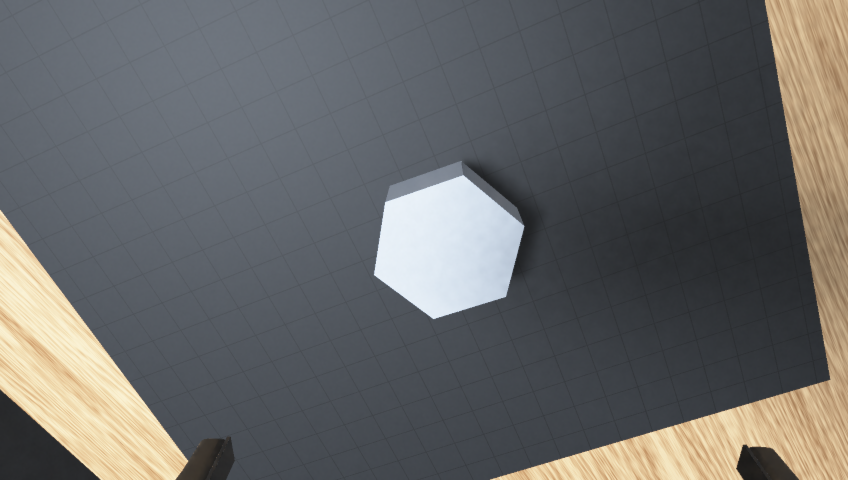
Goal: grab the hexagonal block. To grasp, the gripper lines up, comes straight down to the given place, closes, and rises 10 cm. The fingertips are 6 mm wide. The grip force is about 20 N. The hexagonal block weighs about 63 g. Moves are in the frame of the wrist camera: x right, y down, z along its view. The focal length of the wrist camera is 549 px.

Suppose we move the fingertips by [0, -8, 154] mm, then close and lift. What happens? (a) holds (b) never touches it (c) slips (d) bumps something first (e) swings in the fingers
b
